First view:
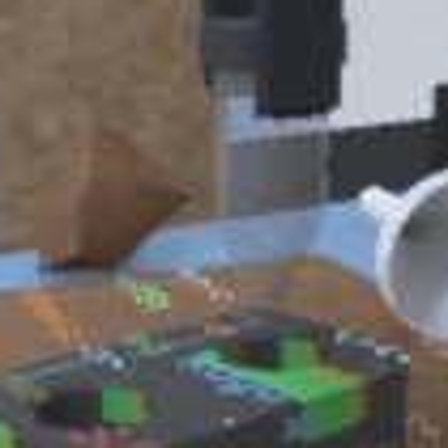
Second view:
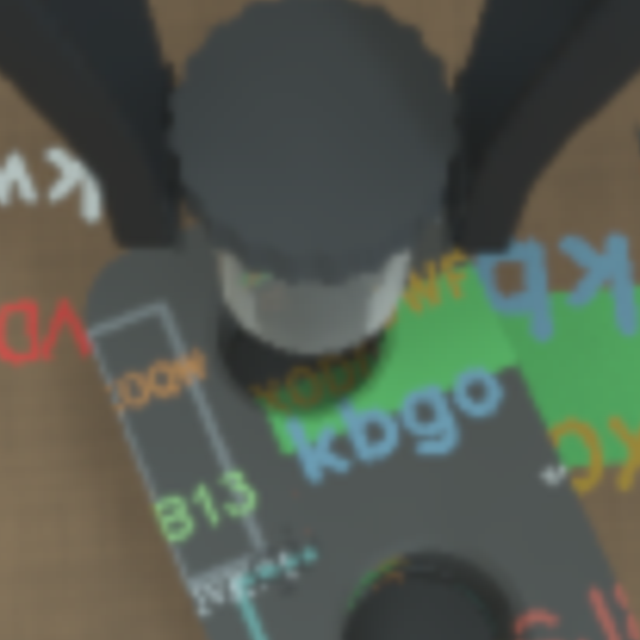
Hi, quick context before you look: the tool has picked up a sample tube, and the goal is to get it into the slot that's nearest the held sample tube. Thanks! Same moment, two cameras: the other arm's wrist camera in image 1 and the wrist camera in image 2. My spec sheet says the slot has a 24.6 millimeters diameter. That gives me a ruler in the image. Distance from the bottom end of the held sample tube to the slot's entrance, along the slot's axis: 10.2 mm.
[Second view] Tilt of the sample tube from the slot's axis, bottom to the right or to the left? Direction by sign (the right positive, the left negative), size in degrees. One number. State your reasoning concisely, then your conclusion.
Bottom at (311, 322)
50 mm back along its center line: (313, 159)
If it were straight, that would be at (313, 166)
The difference has a component of 0.1 px to the right
At about 9.42 px/mm, that's 0.1 / 9.42 = 0.0 mm
Its tail end leans asin(0.0 / 50) = 0° that way
So: 0
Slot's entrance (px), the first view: (274, 349)
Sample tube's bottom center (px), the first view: (266, 309)
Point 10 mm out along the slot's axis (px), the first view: (274, 306)
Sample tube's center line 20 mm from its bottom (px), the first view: (268, 218)
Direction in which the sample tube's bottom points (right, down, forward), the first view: [0.02, 0.90, 0.43]
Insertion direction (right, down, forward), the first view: [0.03, 0.90, 0.44]
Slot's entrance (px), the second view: (300, 328)
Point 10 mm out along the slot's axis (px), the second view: (300, 305)
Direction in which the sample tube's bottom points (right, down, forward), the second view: [-0.01, 0.22, 0.97]
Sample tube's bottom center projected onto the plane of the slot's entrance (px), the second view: (311, 345)
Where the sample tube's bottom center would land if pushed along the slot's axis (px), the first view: (266, 353)
